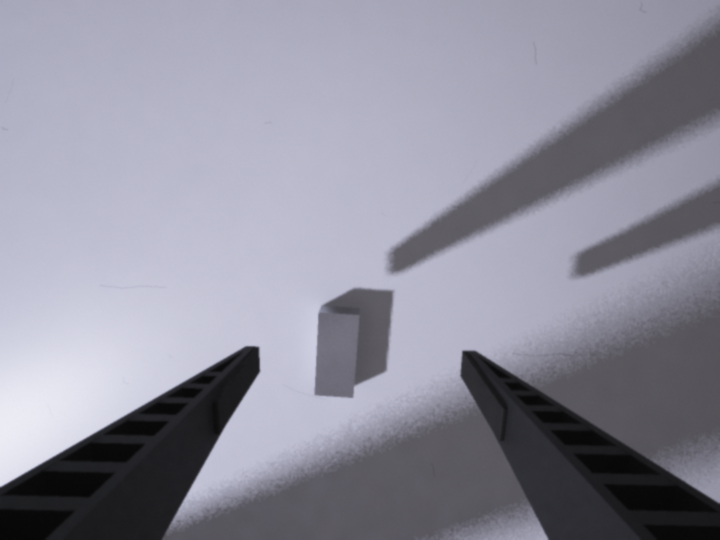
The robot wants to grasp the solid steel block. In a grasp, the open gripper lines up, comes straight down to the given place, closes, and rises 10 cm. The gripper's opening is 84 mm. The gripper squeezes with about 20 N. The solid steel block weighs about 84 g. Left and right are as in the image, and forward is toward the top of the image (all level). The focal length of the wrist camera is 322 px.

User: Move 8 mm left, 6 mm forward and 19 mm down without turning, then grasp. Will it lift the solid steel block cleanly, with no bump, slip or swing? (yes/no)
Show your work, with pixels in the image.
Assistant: Open fingertips: (254, 328) and (431, 331)
Their height above the table: 20 mm
Way in: clear.
Between the pads: nothing. They close 9 mm short of it.
Answer: no

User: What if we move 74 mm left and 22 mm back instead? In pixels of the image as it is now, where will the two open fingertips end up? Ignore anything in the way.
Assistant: (93, 406) and (286, 410)

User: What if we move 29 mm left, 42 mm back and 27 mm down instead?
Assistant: (225, 409) and (385, 412)

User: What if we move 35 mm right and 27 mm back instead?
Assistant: (343, 416) and (538, 420)

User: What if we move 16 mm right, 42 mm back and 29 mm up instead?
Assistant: (285, 508) and (524, 514)

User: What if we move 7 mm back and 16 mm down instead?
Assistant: (271, 358) and (449, 361)

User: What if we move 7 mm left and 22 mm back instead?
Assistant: (248, 407) and (442, 411)

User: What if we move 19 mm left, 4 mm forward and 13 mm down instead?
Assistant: (227, 337) and (411, 341)
